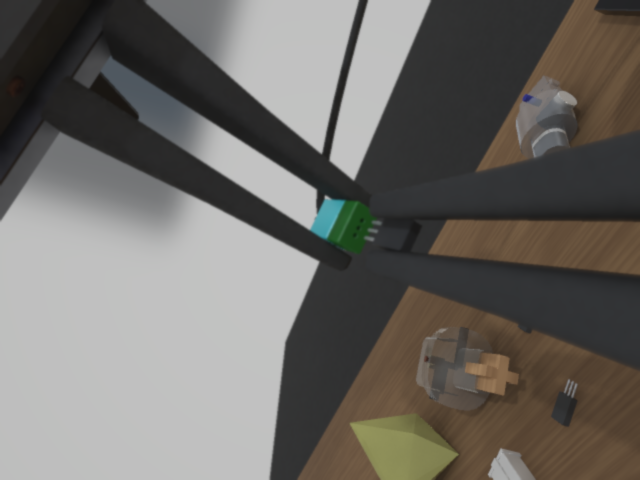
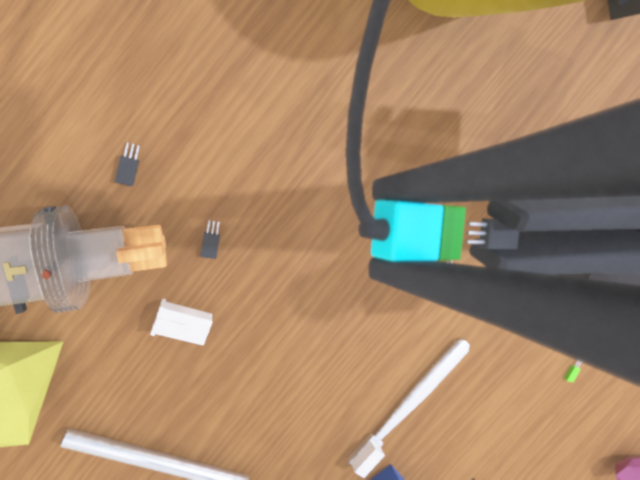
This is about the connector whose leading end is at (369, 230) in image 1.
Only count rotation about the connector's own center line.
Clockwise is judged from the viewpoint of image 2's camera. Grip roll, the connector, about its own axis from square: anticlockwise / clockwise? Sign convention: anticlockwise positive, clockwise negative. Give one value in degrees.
23

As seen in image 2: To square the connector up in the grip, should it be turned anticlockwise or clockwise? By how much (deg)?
Clockwise, 23 degrees

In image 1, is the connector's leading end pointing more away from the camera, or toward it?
Away

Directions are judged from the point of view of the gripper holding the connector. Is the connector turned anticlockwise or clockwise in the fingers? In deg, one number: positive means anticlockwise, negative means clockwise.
-23
